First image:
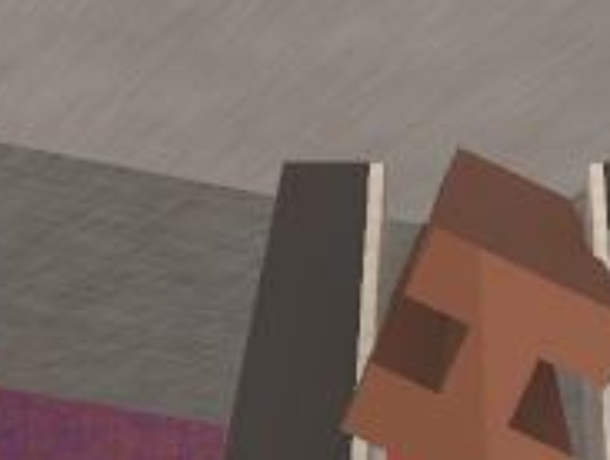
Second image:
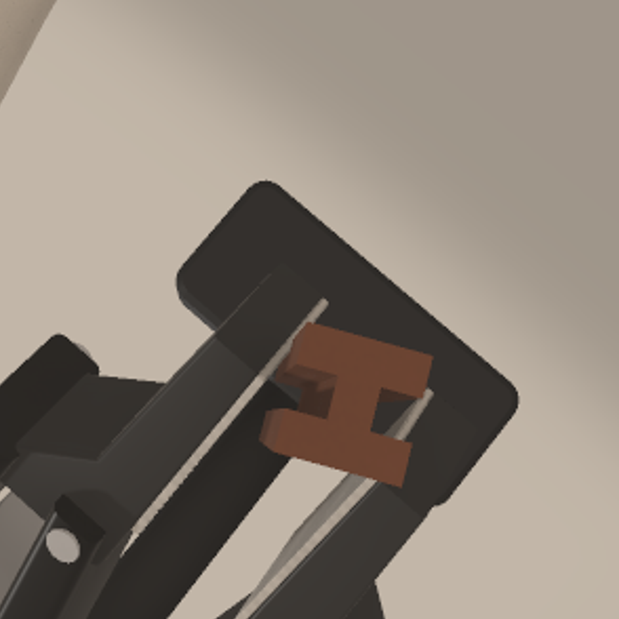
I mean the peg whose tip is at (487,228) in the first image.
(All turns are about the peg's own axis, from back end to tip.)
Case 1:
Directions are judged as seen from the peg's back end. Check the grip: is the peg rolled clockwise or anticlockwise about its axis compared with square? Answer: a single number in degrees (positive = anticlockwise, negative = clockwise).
-25

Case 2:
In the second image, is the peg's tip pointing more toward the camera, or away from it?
toward

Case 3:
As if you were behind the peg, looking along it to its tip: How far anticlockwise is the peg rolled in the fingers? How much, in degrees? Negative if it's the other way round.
-25

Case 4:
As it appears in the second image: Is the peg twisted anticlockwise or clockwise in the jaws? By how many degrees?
25° anticlockwise
